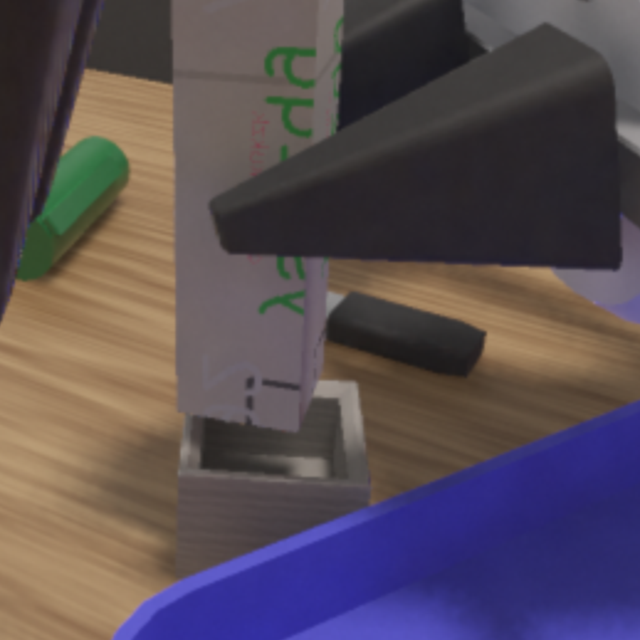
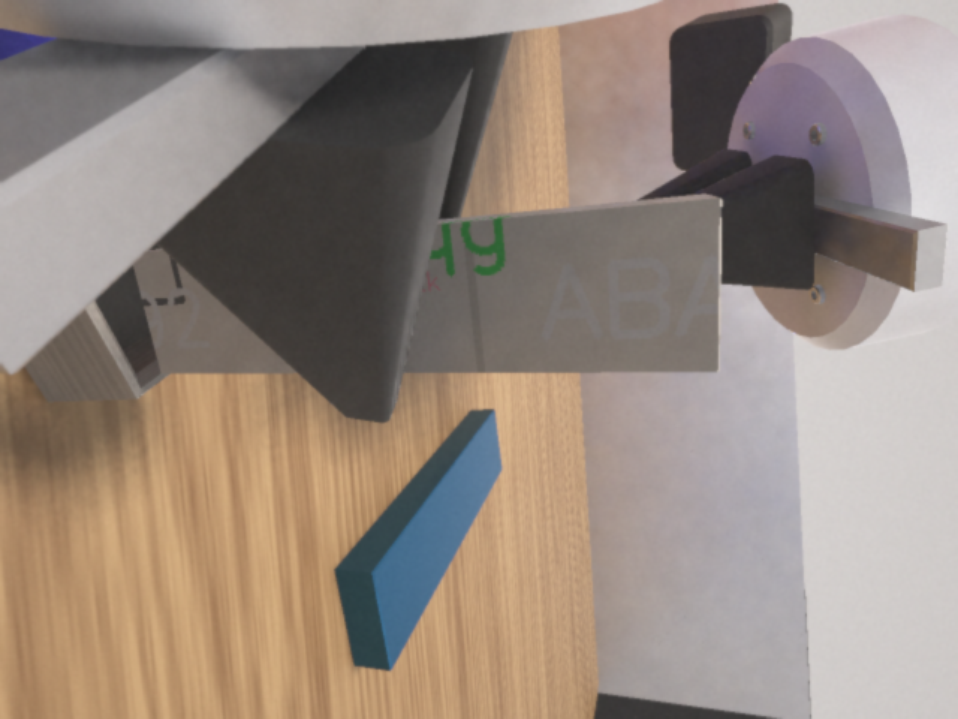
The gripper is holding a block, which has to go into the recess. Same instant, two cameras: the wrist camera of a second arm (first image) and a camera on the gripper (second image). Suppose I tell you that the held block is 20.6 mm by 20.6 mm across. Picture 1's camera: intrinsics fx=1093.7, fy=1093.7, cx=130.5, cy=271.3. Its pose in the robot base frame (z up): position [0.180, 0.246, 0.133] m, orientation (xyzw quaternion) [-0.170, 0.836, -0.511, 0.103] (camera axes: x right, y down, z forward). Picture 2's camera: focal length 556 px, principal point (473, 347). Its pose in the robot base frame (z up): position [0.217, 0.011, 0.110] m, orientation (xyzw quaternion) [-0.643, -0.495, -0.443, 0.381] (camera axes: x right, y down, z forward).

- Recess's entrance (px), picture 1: (273, 424)
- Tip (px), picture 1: (251, 391)
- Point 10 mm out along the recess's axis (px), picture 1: (276, 375)
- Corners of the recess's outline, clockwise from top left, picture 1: (206, 381), (340, 389), (349, 472), (199, 462)
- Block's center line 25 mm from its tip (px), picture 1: (254, 260)
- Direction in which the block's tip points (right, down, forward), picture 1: [0.03, 0.90, 0.44]
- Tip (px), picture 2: (191, 302)
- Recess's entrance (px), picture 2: (162, 283)
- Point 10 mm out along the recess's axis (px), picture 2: (204, 278)
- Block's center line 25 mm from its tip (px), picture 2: (307, 296)
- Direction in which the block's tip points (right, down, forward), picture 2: [-0.95, 0.02, 0.32]
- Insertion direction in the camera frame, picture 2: [-0.95, 0.05, 0.32]
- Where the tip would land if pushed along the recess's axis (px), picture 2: (167, 305)
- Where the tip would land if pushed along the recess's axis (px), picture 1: (249, 419)
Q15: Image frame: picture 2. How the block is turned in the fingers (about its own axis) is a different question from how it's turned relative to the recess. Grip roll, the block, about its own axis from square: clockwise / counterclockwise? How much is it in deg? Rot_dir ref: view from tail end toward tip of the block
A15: 27.2 degrees clockwise
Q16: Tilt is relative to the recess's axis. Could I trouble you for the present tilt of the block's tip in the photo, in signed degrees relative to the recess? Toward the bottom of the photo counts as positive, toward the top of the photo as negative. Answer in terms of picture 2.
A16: -2.0°
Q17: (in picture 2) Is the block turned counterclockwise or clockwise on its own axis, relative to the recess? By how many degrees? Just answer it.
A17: 13.6 degrees clockwise
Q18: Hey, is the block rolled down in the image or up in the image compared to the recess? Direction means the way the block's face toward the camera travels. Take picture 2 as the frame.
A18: Up
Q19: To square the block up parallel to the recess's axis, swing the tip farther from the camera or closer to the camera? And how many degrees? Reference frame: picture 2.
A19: 0.4 degrees closer
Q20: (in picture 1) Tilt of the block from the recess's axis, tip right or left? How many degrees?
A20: 1.8 degrees right
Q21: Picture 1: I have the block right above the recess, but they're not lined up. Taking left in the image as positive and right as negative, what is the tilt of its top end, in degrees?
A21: 1.8°
